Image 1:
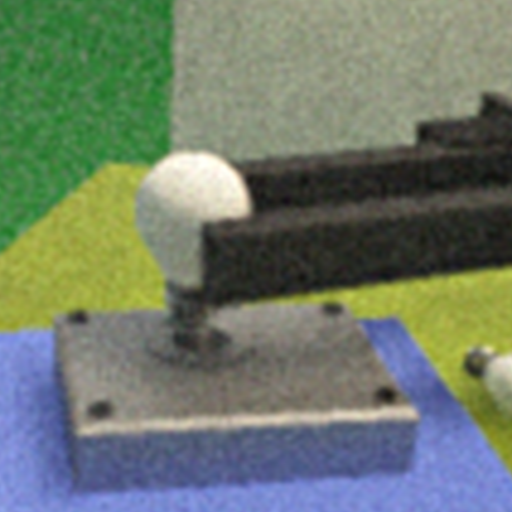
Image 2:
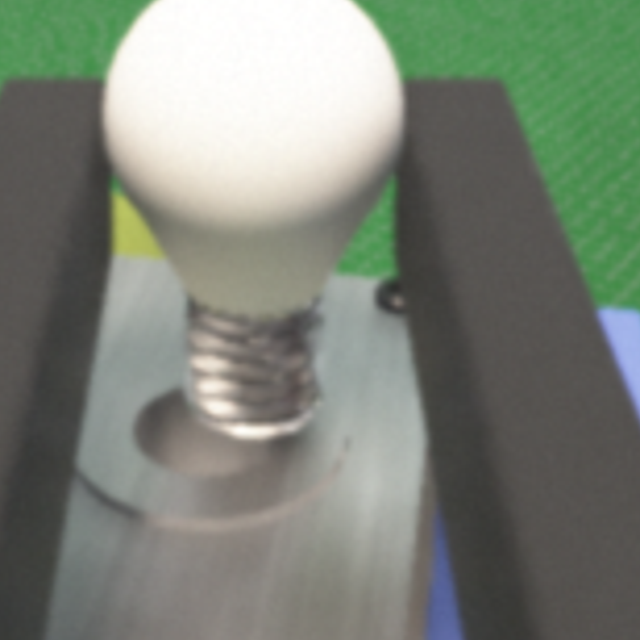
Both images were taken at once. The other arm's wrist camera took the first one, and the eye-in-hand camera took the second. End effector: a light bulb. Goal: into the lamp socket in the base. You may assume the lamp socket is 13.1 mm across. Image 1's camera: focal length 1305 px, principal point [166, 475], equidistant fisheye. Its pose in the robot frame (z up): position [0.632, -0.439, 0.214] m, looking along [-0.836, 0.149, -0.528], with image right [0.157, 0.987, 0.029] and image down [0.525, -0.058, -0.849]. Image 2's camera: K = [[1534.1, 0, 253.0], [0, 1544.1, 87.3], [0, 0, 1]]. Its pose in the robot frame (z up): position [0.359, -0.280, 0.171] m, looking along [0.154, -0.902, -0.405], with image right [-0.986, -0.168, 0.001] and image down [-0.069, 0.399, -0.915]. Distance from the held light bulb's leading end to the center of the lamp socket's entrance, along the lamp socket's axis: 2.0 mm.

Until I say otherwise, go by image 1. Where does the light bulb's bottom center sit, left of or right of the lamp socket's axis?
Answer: Left
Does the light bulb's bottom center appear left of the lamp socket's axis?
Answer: Yes
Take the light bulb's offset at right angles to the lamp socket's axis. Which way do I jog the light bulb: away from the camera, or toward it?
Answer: toward
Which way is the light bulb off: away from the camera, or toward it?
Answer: away
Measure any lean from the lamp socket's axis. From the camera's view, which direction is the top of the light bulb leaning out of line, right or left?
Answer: Left
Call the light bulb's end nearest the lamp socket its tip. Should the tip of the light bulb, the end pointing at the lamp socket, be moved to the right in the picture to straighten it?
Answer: No
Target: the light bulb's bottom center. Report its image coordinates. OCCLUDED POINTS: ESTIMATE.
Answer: [191, 323]
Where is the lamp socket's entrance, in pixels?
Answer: [201, 338]
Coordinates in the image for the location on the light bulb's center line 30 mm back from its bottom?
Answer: [191, 194]
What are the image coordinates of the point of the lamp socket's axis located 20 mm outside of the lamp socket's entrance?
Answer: [205, 253]
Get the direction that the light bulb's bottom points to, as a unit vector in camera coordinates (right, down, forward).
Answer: [0.01, 0.84, 0.54]
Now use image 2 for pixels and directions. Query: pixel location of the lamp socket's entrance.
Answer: [208, 427]
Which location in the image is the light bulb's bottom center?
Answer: [253, 401]
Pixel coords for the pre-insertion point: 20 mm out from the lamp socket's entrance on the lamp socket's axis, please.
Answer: [205, 223]
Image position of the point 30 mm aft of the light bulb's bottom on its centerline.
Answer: [253, 77]
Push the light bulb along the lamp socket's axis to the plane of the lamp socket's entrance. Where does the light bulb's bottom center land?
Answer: [253, 420]
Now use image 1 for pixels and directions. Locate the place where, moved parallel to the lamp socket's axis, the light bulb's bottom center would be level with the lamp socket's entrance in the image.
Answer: [190, 331]
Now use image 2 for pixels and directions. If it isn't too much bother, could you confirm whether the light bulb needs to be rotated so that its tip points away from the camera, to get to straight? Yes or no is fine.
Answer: Yes
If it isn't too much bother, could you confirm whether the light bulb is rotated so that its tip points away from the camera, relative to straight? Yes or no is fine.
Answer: No
